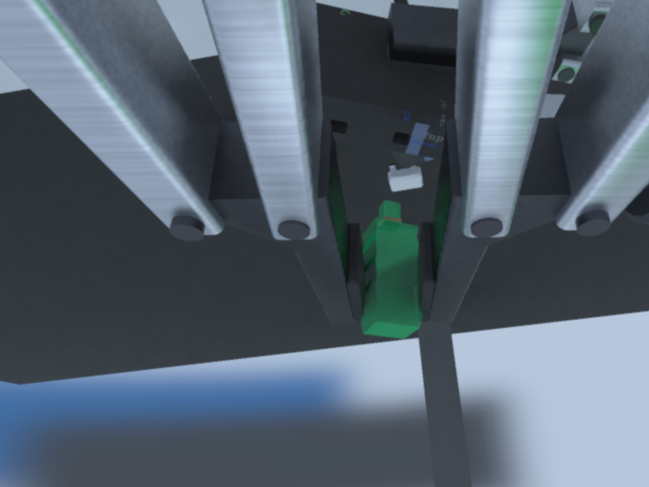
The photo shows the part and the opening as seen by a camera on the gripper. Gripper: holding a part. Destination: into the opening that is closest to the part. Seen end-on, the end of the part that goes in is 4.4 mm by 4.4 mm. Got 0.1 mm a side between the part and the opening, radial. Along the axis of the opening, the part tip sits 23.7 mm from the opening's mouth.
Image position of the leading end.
(389, 206)
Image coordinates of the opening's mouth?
(401, 138)
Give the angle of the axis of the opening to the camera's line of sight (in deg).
50
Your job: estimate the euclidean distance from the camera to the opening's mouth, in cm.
13.6 cm
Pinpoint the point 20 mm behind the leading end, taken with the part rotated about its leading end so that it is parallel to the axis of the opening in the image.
(383, 281)
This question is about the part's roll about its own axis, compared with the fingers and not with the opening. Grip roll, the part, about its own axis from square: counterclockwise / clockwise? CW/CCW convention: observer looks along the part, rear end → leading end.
Clockwise
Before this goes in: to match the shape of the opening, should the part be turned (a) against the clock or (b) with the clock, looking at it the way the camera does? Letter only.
a
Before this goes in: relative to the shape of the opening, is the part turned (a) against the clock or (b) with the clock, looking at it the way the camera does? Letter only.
b
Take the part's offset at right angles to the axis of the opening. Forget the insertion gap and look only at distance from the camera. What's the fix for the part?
Move it away from the camera.
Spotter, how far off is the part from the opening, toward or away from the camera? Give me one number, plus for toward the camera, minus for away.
+3.9 mm
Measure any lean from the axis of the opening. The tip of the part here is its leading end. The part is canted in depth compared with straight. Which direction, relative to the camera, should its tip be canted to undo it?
Toward the camera
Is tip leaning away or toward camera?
away
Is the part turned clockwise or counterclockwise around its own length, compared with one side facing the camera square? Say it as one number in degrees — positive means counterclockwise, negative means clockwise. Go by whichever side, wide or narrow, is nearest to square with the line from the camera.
-23
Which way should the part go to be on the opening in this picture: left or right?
right
